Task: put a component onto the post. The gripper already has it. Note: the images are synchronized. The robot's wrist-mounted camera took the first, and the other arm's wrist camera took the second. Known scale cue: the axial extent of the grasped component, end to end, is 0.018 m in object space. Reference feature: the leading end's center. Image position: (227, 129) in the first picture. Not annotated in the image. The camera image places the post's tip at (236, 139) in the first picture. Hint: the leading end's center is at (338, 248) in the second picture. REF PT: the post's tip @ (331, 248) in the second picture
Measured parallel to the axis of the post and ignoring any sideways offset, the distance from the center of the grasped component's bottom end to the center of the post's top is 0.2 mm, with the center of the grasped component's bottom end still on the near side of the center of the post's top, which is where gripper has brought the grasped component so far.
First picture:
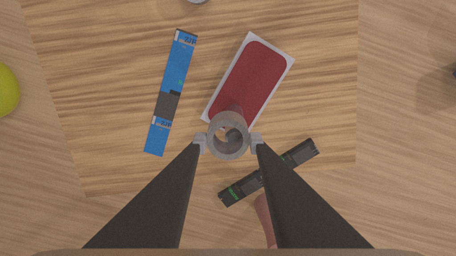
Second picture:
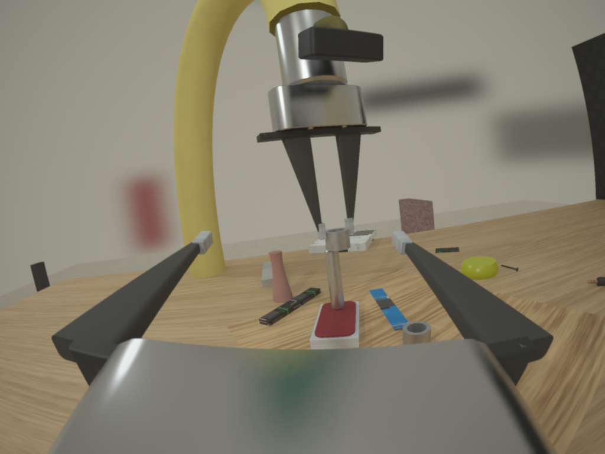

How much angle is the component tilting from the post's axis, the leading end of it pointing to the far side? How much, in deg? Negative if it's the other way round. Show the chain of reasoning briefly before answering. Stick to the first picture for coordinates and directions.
Leading end at (227, 129)
10 mm back along its center line: (227, 135)
If it were straight, that would be at (227, 135)
The difference has a component of 0.0 px to the far side
At about 1.64 px/mm, that's 0.0 / 1.64 = 0.0 mm
Its rear end leans asin(0.0 / 10) = 0° that way
Answer: 0
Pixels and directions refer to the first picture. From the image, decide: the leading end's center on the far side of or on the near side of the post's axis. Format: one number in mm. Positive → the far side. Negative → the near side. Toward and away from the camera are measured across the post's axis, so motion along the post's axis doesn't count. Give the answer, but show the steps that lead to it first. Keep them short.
The first picture: leading end at (227, 129), post at (236, 139)
The second picture: leading end at (338, 248), post at (331, 248)
Let g be the gap along the axis, d the offset away from the first picture's camera, and s the offset to the right in the first picture
s ≈ -4.7 mm
In the first picture it looks -6.5 mm out along the axis: 0.37 g + 0.93 d + 0.03 s = -6.5
In the second picture it looks -0.8 mm out along the axis: 0.98 g + 0.2 d - 0.09 s = -0.8
Solving: g = 0.2 mm, d = -6.9 mm
Answer: -6.9
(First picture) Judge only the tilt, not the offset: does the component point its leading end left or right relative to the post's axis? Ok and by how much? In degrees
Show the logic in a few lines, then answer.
Leading end at (227, 129)
10 mm back along its center line: (227, 135)
If it were straight, that would be at (227, 135)
The difference has a component of 0.0 px right
At about 1.76 px/mm, that's 0.0 / 1.76 = 0.0 mm
Its rear end leans asin(0.0 / 10) = 0° that way
Answer: 0°
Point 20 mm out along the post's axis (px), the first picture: (237, 153)
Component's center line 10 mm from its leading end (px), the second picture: (337, 238)
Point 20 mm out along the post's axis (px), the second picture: (328, 228)
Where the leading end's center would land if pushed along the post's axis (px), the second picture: (338, 248)
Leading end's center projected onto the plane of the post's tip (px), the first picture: (227, 129)
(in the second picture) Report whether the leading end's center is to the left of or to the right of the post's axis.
Right
